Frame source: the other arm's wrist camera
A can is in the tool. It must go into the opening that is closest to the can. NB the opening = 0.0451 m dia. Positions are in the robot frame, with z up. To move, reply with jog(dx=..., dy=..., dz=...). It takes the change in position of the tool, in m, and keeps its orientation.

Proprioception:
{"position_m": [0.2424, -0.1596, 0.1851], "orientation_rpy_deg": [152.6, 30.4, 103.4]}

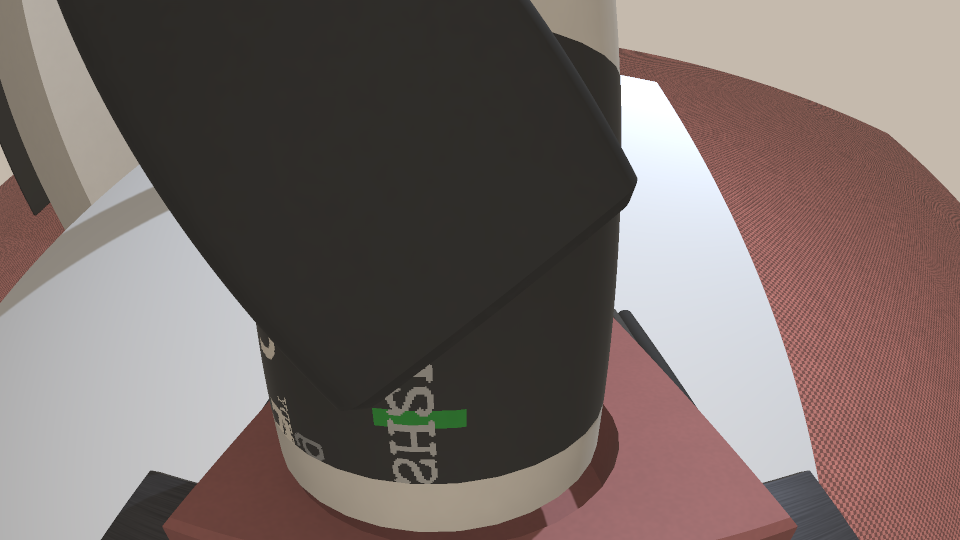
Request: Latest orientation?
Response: [152.6, 30.4, 103.4]
